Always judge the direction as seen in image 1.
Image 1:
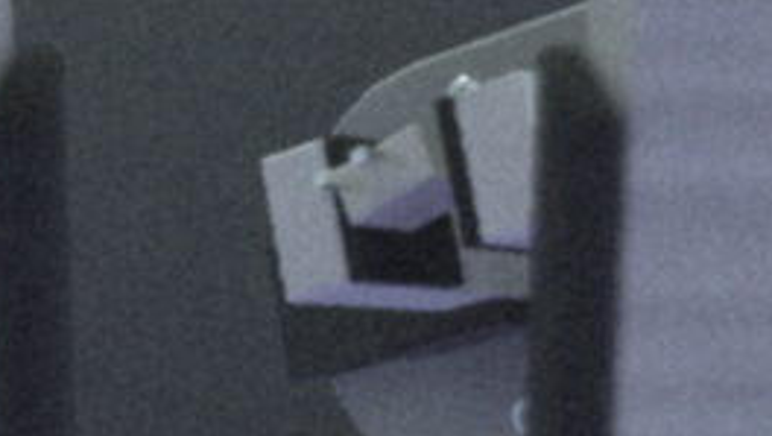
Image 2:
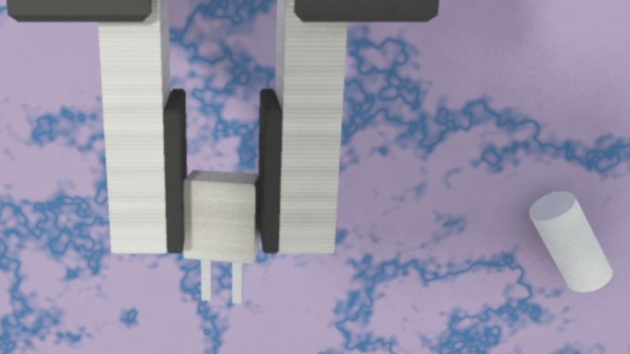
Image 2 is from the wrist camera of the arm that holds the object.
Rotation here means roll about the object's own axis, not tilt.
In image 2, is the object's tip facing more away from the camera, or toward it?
away
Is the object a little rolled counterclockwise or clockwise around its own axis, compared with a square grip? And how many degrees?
11 deg counterclockwise
